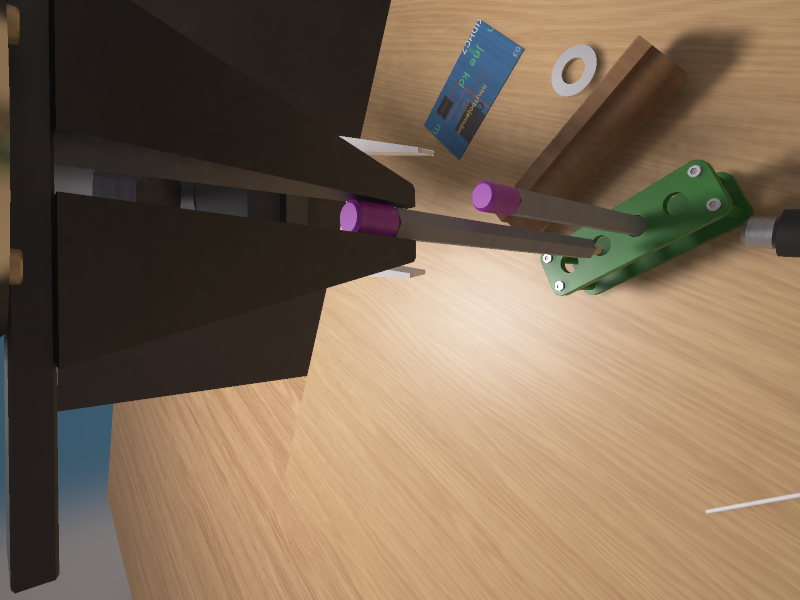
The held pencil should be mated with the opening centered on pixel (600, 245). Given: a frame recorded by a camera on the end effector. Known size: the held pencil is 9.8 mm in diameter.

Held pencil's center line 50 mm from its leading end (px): (547, 243)
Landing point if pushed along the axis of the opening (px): (614, 252)
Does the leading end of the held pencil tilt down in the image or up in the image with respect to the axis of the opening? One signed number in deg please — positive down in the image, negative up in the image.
1
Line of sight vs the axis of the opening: 26°
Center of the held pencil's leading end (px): (602, 251)
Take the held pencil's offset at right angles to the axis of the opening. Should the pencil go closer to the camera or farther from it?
Farther
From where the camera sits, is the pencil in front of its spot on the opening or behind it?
in front
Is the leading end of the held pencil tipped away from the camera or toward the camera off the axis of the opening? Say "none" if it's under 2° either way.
none
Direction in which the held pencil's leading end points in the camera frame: [0.75, -0.01, 0.67]
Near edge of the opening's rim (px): (610, 246)
